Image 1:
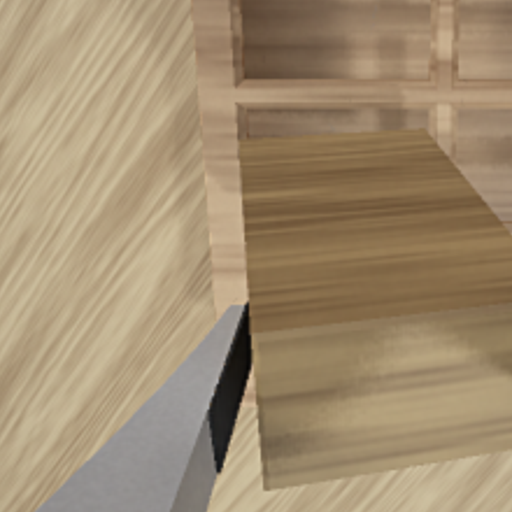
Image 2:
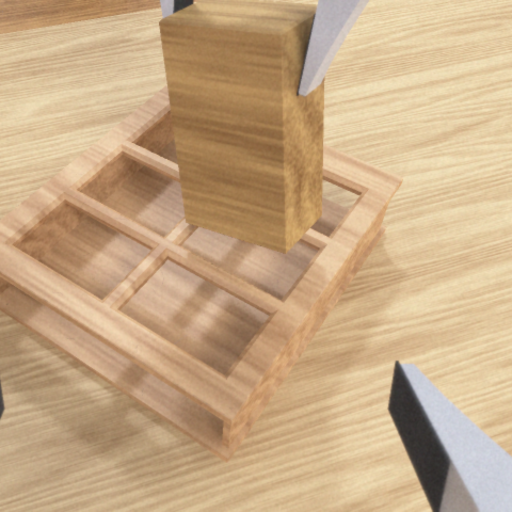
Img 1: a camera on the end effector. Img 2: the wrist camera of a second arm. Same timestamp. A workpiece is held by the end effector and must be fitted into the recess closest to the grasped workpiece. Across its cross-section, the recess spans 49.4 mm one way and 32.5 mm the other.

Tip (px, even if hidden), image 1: (334, 186)
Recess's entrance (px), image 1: (338, 169)
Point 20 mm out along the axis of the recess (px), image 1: (331, 189)
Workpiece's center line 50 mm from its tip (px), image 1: (373, 290)
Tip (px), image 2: (253, 220)
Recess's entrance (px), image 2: (249, 243)
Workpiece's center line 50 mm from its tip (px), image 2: (246, 102)
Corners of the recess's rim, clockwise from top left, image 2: (221, 196), (321, 245), (281, 297), (178, 241)
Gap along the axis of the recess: 12 mm
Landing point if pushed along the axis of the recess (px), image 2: (251, 241)
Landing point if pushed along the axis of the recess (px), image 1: (338, 173)
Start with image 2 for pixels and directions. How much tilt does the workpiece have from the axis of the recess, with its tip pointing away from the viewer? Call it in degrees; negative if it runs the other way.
-13
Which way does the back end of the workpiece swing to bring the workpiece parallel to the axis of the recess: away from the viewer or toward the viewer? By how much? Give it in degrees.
Toward, 13°
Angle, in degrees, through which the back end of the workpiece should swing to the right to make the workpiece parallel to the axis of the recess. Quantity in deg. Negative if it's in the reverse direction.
+8
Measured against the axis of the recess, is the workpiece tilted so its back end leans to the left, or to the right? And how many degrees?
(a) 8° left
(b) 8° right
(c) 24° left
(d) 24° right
a
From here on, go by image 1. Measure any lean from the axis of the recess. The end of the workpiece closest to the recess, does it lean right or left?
It leans left.
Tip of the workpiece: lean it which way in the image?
Right
